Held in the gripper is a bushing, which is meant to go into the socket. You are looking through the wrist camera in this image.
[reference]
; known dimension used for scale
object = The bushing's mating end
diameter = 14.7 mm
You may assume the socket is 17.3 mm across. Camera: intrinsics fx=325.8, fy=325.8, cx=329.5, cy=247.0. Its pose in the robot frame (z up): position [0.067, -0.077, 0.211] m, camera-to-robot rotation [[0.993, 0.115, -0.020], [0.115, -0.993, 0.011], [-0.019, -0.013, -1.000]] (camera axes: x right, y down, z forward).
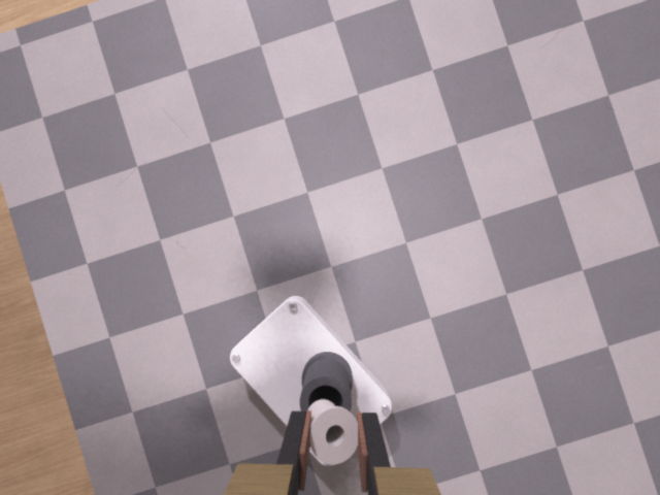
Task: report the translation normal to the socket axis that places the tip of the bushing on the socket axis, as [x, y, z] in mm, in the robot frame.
[1.1, 0.0, 0.0]

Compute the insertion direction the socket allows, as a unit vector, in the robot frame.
[0.00, 0.00, -1.00]

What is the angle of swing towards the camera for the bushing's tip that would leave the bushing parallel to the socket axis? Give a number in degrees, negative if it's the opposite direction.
+11

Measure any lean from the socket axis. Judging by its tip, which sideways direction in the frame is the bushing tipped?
Left

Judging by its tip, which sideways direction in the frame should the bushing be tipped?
Right

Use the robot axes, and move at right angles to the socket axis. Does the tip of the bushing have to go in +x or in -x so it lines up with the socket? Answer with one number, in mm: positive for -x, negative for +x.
-1.1

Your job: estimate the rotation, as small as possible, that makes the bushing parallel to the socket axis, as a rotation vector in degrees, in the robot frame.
[11, -14, 0]
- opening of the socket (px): [325, 402]
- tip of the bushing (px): [322, 417]
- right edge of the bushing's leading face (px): [337, 417]
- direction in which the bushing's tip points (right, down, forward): [-0.25, 0.18, 0.95]
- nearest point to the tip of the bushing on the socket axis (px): [324, 417]
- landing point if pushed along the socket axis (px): [323, 402]
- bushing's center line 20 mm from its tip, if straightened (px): [320, 443]
